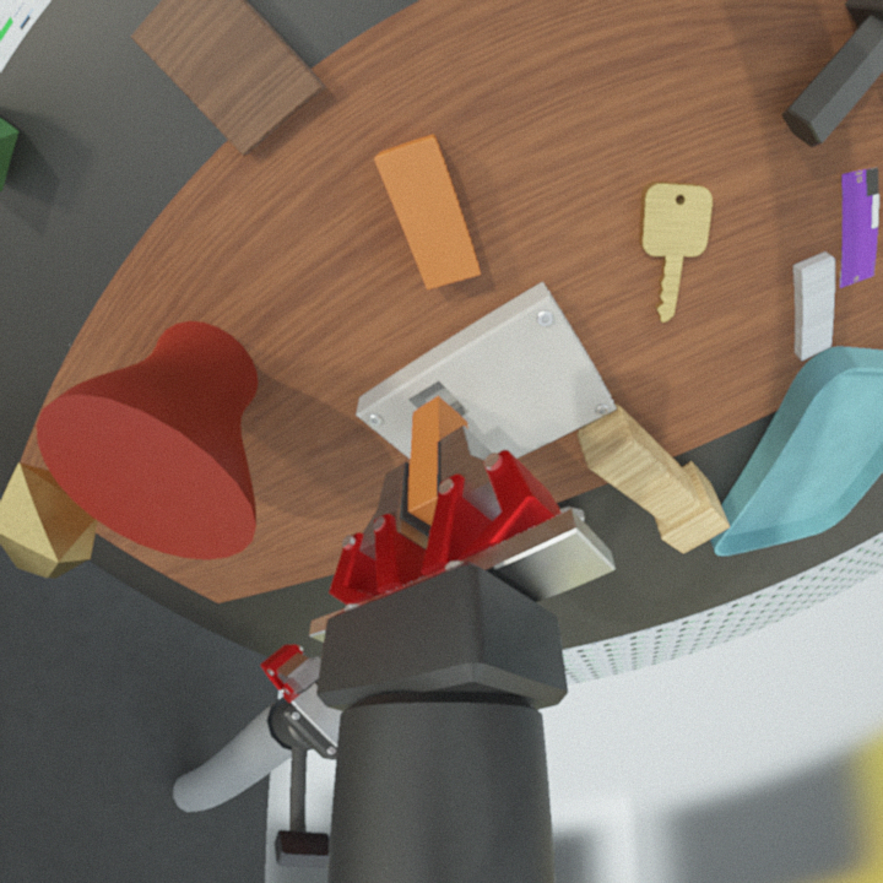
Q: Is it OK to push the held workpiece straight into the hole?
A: Not yet. Twist the held workpiece 3.0° clockwise, as seen from its rear end. Then slide it straight in.
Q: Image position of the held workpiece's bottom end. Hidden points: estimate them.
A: (440, 416)
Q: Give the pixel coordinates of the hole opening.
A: (439, 405)
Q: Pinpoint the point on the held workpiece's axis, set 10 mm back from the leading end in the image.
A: (440, 435)
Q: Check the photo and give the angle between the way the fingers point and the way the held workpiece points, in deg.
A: 4.9
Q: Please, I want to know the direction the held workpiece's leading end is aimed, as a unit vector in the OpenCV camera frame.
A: [-0.01, -0.72, 0.69]
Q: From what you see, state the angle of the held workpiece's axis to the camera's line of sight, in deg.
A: 42.8
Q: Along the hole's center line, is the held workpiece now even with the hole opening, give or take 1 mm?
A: no
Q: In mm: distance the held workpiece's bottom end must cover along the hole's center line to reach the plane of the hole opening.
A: 5 mm
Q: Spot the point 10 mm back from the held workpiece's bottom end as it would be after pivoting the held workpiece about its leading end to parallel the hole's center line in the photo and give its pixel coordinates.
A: (440, 435)
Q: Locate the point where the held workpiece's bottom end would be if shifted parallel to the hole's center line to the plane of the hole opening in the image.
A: (440, 406)
